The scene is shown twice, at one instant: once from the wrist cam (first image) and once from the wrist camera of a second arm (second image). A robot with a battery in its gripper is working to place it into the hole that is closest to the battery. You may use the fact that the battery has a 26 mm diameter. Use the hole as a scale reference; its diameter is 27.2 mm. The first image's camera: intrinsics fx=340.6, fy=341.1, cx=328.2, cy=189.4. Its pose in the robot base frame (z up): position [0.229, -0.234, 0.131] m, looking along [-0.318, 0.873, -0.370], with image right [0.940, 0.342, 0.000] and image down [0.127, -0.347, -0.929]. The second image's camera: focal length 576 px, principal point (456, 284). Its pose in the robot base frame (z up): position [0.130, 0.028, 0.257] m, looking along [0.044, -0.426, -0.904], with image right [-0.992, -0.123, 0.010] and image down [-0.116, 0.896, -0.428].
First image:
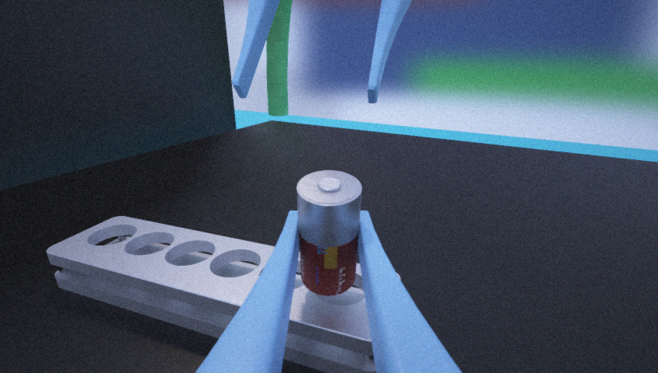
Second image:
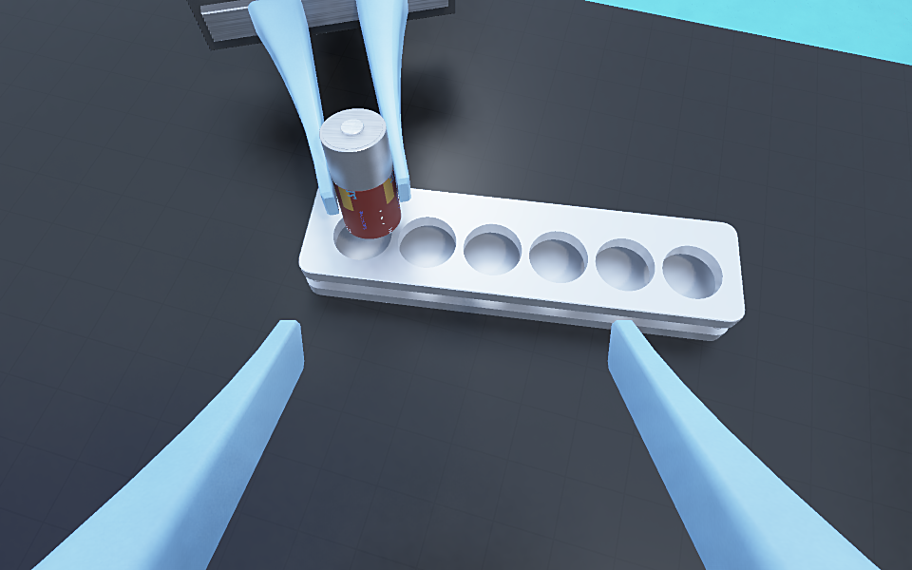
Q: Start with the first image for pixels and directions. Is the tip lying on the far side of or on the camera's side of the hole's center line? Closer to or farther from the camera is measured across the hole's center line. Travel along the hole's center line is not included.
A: camera's side
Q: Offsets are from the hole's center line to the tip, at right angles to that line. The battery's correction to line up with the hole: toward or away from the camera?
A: Away
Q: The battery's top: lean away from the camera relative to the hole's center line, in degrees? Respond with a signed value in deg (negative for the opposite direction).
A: -11
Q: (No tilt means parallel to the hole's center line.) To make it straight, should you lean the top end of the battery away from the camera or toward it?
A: away
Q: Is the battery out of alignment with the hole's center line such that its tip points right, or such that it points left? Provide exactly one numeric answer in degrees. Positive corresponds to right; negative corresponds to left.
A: -1
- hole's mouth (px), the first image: (341, 286)
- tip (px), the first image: (328, 274)
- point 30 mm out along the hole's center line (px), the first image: (342, 232)
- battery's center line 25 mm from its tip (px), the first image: (328, 234)
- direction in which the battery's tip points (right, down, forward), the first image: [-0.01, 0.84, 0.55]
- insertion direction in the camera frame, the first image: [0.00, 0.93, 0.37]
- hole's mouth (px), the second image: (362, 234)
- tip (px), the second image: (373, 218)
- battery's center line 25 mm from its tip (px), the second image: (363, 177)
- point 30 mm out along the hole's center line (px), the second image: (352, 198)
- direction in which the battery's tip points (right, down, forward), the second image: [0.04, 0.59, 0.80]
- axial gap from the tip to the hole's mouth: 8.6 mm
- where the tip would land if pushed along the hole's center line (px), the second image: (375, 227)
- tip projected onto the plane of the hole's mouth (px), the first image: (328, 289)
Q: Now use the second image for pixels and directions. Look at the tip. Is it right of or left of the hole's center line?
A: right
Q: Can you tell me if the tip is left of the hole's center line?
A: no
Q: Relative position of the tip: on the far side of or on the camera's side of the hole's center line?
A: far side
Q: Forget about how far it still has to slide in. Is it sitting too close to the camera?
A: No
